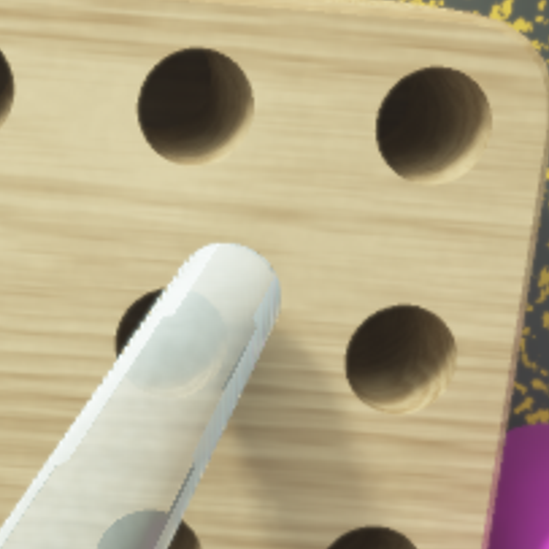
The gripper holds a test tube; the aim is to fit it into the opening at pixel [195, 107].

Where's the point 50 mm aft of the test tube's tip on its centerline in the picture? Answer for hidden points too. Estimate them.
(127, 469)

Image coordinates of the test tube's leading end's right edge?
(277, 297)

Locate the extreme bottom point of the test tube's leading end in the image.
(228, 340)

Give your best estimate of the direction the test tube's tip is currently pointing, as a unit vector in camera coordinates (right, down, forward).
[0.27, -0.39, 0.88]

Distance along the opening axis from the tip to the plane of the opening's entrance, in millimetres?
Hard to tell when looking along the axis: about 0 to 18 mm. A side view would help.

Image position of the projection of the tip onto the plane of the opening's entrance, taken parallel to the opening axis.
(223, 285)

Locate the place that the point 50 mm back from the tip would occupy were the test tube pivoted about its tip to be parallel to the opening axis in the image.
(303, 408)

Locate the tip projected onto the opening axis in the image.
(200, 112)

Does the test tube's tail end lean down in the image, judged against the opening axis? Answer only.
Yes

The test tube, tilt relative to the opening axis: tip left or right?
Right

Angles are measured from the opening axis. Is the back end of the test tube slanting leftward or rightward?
It slants leftward.

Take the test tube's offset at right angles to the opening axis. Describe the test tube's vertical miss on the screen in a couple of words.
Too far down

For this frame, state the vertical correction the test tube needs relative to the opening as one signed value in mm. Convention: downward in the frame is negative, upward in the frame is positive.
+19 mm
